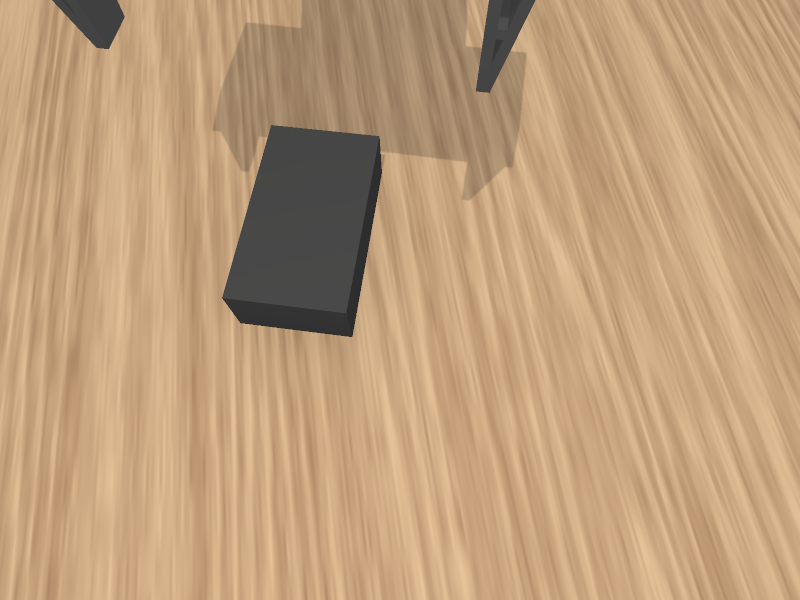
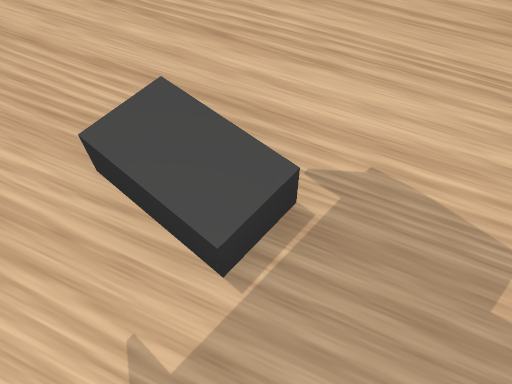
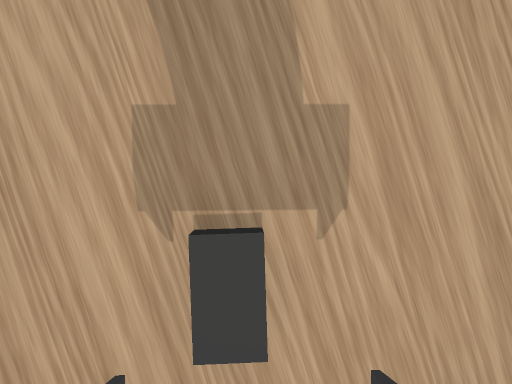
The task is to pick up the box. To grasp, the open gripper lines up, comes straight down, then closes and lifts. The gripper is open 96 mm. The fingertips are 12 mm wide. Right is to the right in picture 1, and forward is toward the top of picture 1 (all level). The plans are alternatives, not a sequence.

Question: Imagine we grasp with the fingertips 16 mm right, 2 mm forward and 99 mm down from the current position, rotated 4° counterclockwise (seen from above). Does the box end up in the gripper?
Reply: No

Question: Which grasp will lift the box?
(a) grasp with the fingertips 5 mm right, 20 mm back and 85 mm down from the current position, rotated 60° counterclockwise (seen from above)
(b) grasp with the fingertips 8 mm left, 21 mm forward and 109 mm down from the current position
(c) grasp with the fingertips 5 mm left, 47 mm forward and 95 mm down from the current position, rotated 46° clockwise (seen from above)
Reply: (b)

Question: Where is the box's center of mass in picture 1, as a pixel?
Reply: [310, 228]

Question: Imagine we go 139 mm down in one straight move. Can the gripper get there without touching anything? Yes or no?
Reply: No

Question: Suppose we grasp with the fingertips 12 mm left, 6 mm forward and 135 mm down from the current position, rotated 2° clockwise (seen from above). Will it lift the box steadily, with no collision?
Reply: No

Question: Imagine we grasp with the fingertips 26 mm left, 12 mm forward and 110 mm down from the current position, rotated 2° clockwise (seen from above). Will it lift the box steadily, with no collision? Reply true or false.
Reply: true

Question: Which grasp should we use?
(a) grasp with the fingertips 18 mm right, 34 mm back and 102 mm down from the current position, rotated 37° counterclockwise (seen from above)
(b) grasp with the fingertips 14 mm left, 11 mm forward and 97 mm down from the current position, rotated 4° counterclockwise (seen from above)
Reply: (b)

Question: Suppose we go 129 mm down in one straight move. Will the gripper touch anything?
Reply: Yes

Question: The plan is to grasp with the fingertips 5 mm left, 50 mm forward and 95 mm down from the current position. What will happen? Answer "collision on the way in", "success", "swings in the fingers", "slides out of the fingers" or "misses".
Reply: success

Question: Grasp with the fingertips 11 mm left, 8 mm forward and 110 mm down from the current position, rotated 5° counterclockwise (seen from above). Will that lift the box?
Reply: Yes.

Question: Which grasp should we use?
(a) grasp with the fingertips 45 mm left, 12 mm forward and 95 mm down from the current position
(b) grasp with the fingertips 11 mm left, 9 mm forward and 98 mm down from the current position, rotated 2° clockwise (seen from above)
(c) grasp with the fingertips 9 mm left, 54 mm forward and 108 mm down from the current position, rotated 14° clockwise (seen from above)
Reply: (b)
